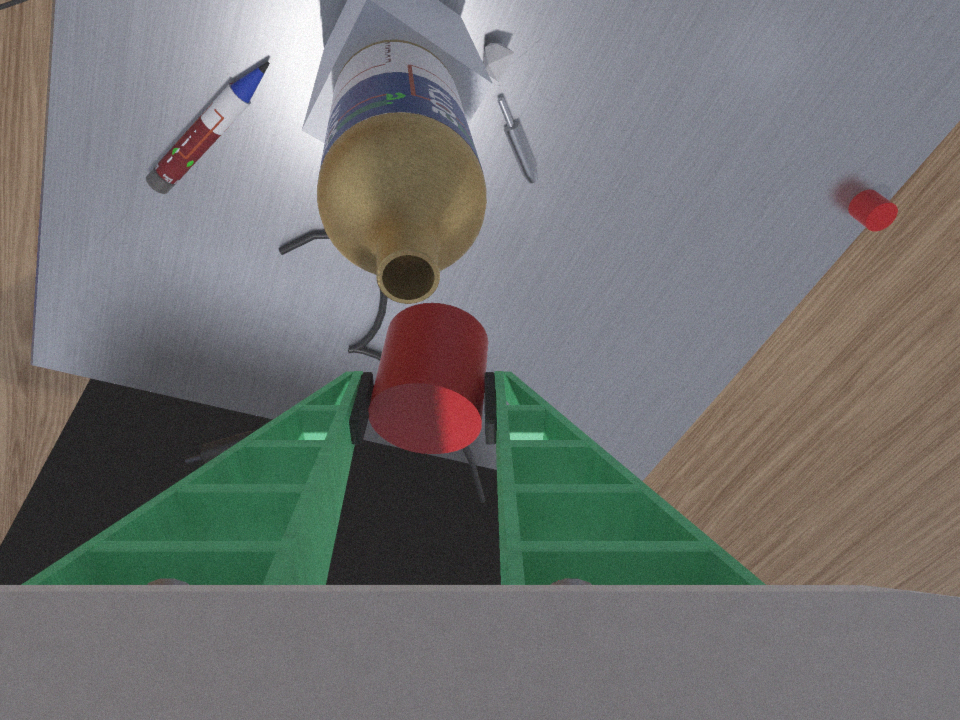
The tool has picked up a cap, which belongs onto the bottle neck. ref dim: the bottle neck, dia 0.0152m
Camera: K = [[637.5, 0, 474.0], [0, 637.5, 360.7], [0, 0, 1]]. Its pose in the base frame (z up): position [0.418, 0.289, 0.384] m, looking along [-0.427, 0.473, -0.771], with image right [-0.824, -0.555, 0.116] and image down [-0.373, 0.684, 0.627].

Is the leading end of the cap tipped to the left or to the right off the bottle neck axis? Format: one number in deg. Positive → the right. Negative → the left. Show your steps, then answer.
Leading end at (437, 339)
20 mm back along its center line: (425, 414)
If it were straight, that would be at (445, 404)
The difference has a component of 20.5 px to the left
At about 5.37 px/mm, that's 20.5 / 5.37 = 3.8 mm
Its rear end leans asin(3.8 / 20) = 11° that way, so its leading end points to the right
Final answer: 11
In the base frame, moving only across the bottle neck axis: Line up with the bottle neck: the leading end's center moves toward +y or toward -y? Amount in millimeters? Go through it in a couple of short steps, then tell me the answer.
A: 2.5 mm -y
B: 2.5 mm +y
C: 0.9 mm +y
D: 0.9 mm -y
Move to the right ≈ -5.2 mm, along [-0.82, -0.58, 0.00]
Move further from the camera ≈ -0.6 mm, along [-0.58, 0.82, 0.00]
y: -5.2 × -0.58 + -0.6 × 0.82 = 2.5 mm
Final answer: B
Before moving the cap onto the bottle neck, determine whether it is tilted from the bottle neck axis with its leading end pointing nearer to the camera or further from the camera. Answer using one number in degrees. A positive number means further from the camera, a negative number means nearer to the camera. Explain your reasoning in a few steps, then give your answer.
Leading end at (437, 339)
20 mm back along its center line: (425, 414)
If it were straight, that would be at (445, 404)
The difference has a component of 10.1 px further from the camera
At about 3.9 px/mm, that's 10.1 / 3.9 = 2.6 mm
Its rear end leans asin(2.6 / 20) = 7° that way, so its leading end points nearer to the camera
Final answer: -7
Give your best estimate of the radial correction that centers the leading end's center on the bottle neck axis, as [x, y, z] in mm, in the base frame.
[4.6, 2.6, 0.0]
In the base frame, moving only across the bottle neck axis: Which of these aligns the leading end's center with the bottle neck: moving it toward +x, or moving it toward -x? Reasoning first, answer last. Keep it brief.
Move to the right ≈ -5.2 mm, along [-0.82, -0.58, 0.00]
Move further from the camera ≈ -0.6 mm, along [-0.58, 0.82, 0.00]
x: -5.2 × -0.82 + -0.6 × -0.58 = 4.6 mm
Final answer: +x
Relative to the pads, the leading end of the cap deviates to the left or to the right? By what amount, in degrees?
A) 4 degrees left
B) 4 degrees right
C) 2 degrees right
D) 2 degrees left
B
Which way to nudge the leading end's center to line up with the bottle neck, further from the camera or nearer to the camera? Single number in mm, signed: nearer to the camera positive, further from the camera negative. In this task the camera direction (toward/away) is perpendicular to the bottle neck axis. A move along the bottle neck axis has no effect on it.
0.6
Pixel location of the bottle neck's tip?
(408, 278)
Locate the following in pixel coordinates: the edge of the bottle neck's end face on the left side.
(376, 280)
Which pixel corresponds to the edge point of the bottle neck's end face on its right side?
(440, 275)
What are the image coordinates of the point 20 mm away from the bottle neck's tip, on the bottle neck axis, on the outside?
(411, 327)
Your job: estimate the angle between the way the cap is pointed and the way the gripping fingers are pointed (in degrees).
17 degrees
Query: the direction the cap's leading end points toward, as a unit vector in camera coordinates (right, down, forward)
[0.07, -0.73, 0.68]
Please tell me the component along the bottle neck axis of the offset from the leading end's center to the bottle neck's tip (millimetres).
24.5 mm
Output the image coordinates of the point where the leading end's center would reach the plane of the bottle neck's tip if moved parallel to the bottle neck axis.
(430, 278)
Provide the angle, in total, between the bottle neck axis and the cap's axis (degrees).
13 degrees
